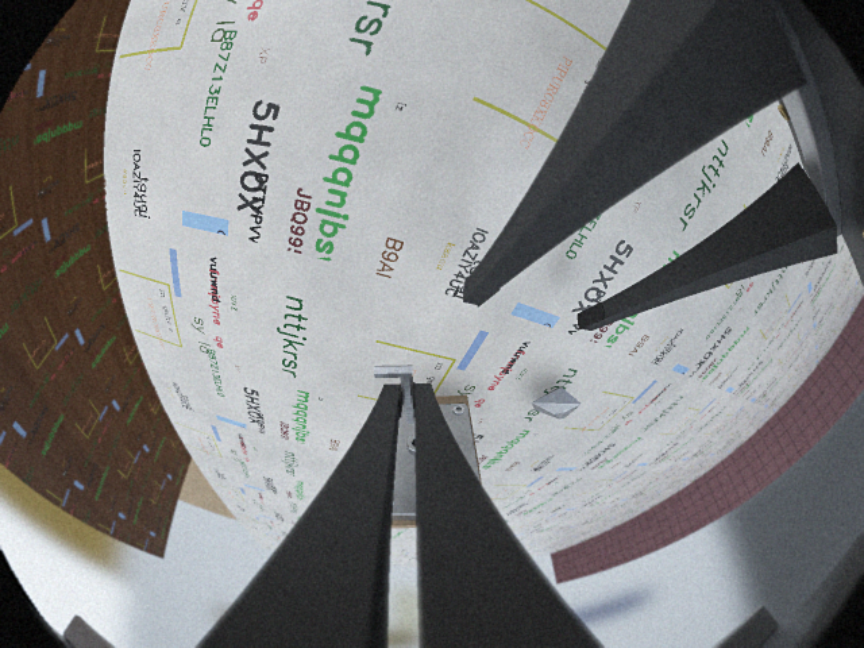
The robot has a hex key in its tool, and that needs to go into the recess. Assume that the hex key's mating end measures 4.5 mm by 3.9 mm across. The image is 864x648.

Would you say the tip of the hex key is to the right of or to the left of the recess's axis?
Left
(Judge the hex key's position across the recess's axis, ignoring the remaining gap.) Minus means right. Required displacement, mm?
-2.0 mm
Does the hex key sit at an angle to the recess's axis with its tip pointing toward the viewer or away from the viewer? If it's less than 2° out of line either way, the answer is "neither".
neither
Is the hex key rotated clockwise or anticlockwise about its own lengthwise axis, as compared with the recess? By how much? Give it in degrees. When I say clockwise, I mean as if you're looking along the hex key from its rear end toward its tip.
Unclear from this view: probably between 4° clockwise and 34° anticlockwise. I'd look again from closer, or from another side.
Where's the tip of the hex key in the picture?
(410, 420)
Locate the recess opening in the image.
(416, 442)
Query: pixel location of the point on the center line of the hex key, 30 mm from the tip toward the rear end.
(406, 373)
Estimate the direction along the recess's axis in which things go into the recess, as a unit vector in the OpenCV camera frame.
[-0.02, 0.77, 0.64]
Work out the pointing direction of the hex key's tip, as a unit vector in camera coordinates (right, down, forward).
[-0.02, 0.77, 0.64]
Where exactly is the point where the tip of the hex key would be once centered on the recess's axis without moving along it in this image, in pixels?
(415, 421)
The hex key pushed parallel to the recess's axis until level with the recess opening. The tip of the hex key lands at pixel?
(412, 441)
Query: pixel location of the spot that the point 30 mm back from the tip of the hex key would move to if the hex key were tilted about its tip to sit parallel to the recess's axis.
(406, 373)
